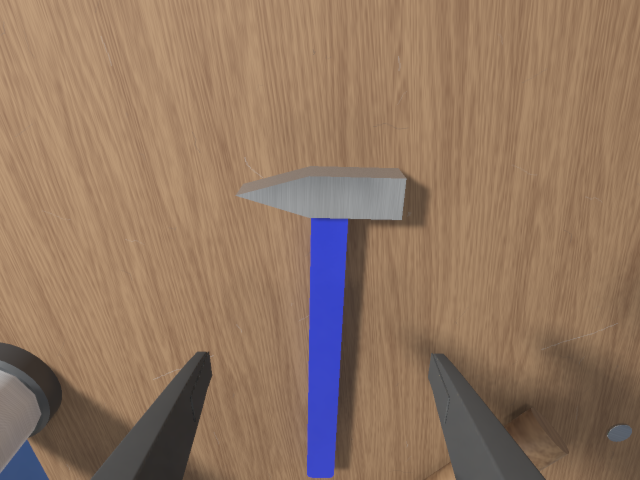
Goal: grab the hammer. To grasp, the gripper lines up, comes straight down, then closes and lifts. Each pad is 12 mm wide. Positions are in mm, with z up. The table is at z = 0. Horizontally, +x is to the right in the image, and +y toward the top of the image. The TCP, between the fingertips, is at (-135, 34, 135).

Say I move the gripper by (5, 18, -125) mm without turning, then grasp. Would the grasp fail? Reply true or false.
true

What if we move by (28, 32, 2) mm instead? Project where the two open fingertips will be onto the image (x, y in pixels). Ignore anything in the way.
(279, 297) and (521, 298)

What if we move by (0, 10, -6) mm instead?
(211, 333) and (428, 334)

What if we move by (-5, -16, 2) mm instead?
(201, 399) and (414, 400)

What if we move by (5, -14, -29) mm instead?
(240, 344) and (421, 345)

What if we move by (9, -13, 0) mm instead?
(237, 389) and (448, 391)

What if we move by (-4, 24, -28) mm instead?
(212, 274) and (410, 275)
